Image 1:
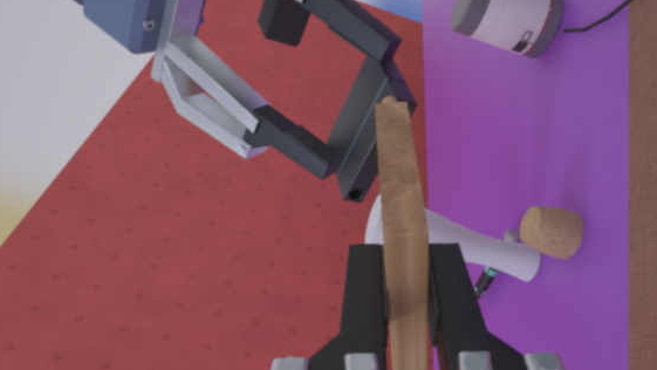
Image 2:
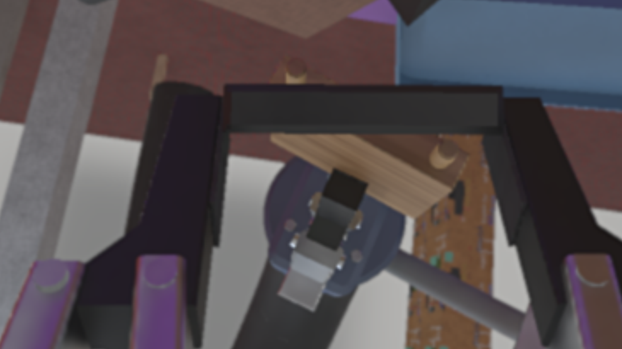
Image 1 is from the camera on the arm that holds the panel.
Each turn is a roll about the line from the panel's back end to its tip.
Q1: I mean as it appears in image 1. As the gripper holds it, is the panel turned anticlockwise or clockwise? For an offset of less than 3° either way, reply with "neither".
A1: Anticlockwise
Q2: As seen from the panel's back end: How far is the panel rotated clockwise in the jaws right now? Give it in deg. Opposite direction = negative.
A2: -4
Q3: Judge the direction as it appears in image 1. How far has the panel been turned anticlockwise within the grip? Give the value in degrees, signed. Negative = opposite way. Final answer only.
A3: 4
